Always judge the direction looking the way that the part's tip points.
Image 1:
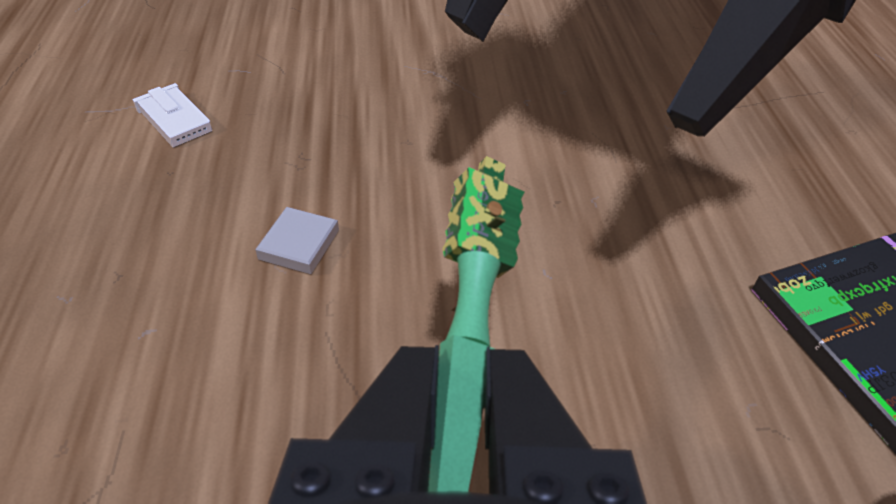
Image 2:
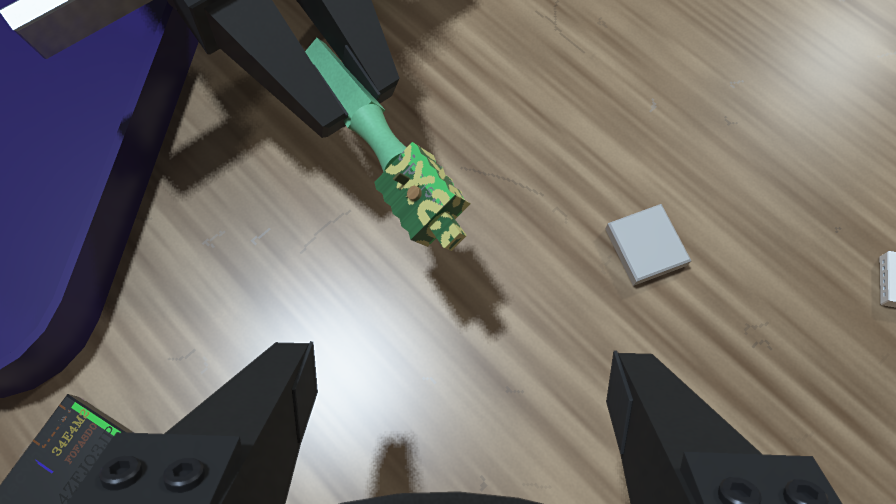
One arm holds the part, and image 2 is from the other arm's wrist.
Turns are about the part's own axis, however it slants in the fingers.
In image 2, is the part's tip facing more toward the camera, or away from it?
Toward
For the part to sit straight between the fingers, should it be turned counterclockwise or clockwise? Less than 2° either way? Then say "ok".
Counterclockwise
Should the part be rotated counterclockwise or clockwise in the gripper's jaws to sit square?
Counterclockwise
